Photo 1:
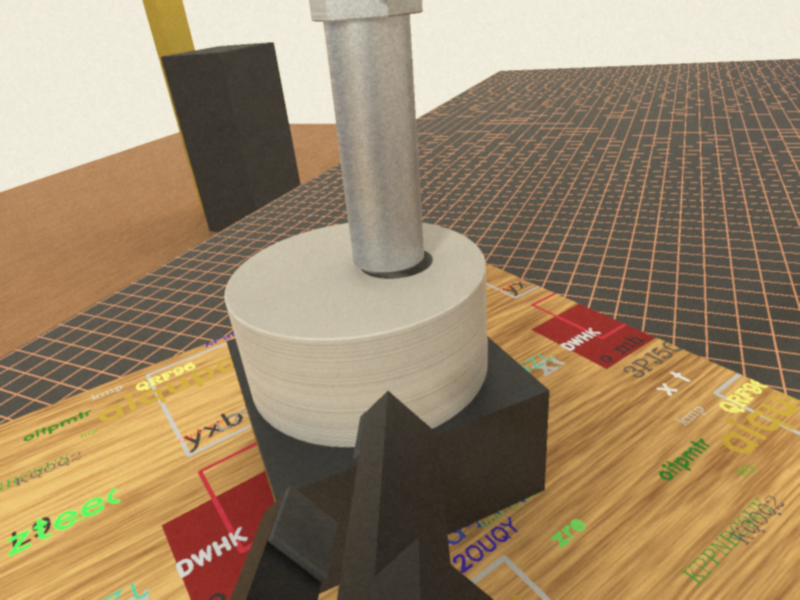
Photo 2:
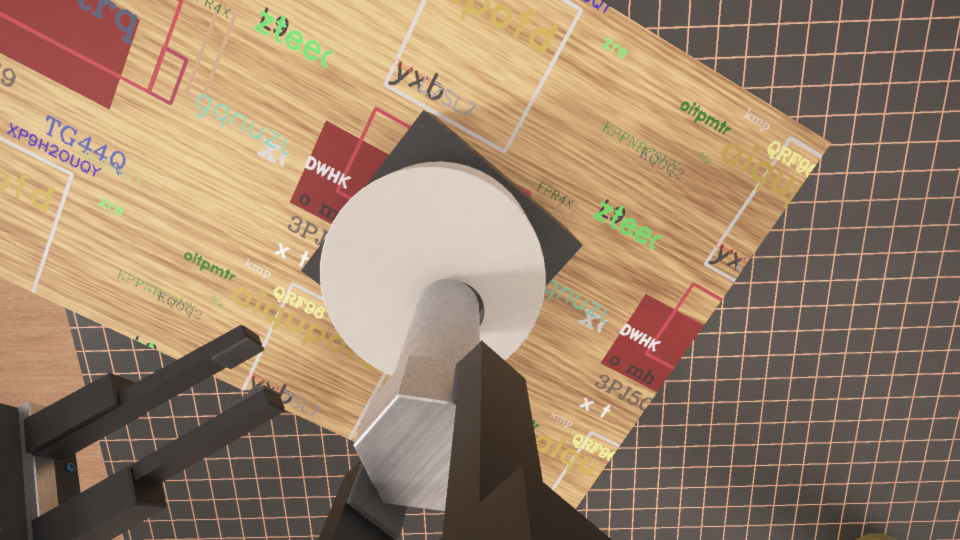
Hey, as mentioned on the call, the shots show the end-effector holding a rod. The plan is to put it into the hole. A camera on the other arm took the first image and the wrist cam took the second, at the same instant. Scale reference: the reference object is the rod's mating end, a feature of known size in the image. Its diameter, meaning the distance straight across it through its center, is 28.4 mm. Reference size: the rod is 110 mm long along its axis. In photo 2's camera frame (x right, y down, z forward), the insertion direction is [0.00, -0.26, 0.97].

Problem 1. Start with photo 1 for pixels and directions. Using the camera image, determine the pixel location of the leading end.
[389, 260]

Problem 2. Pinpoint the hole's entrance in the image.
[396, 262]

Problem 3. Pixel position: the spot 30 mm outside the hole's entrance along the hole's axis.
[388, 190]

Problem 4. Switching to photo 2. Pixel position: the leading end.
[448, 307]

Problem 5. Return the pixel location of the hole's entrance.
[452, 311]

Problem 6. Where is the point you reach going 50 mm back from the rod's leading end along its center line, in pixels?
[441, 354]

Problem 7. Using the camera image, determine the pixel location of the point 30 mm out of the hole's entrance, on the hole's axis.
[448, 335]

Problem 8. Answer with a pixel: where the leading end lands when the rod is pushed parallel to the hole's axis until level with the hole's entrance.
[448, 306]

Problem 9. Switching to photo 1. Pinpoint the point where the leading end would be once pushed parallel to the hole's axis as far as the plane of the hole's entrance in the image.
[389, 263]

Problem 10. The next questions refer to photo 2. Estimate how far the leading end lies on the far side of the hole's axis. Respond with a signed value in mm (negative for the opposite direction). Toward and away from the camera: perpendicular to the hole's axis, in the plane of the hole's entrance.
-1.8

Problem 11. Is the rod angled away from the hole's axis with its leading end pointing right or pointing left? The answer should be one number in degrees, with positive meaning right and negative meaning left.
-1

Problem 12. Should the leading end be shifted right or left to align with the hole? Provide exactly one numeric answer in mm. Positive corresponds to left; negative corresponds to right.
-2.4

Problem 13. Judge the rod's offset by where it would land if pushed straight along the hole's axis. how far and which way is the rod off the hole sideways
2.4 mm left

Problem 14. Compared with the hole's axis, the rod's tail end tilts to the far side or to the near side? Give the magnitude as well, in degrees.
Far side, 1°
